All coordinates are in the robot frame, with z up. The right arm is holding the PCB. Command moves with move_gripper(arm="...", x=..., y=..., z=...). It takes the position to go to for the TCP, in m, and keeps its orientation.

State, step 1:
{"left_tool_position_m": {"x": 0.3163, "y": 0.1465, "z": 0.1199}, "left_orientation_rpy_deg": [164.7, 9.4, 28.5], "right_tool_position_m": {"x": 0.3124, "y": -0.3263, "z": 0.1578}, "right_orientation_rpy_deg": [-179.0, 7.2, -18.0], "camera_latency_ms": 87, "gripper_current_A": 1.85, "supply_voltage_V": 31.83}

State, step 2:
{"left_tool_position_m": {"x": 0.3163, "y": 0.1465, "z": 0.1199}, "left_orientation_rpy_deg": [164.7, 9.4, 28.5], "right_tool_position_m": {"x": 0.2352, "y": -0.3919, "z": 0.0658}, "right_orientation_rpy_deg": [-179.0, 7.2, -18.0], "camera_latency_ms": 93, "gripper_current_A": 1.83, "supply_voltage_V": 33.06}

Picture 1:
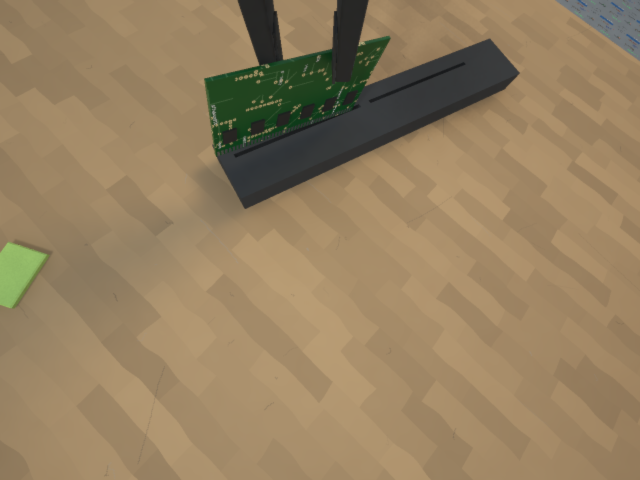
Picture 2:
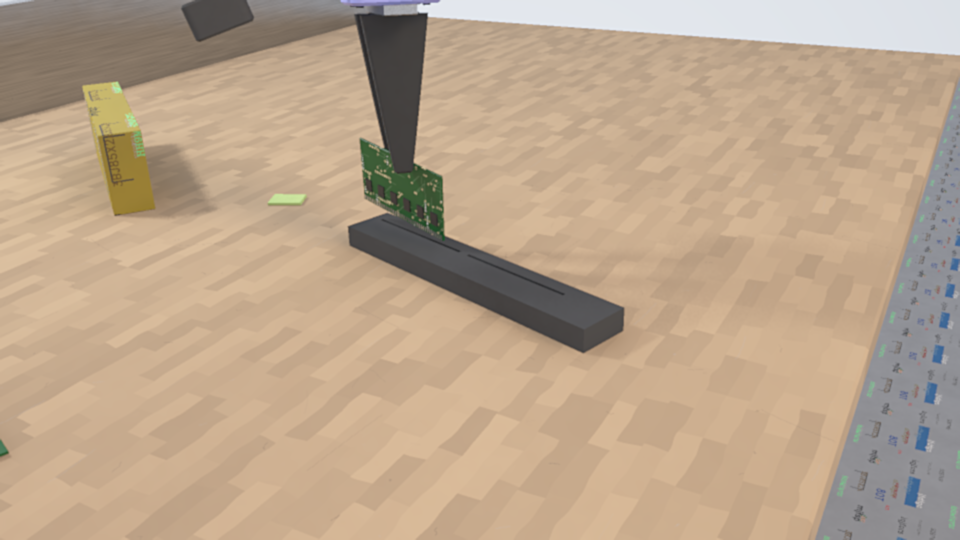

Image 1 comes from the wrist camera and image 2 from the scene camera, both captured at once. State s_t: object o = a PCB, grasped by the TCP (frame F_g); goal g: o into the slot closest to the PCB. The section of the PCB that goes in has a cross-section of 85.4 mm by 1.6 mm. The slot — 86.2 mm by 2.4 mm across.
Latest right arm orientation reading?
[-179.0, 7.2, -18.0]
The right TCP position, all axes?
{"x": 0.2352, "y": -0.3919, "z": 0.0658}
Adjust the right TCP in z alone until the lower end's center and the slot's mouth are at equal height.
move_gripper(arm="right", x=0.2352, y=-0.3919, z=0.0553)
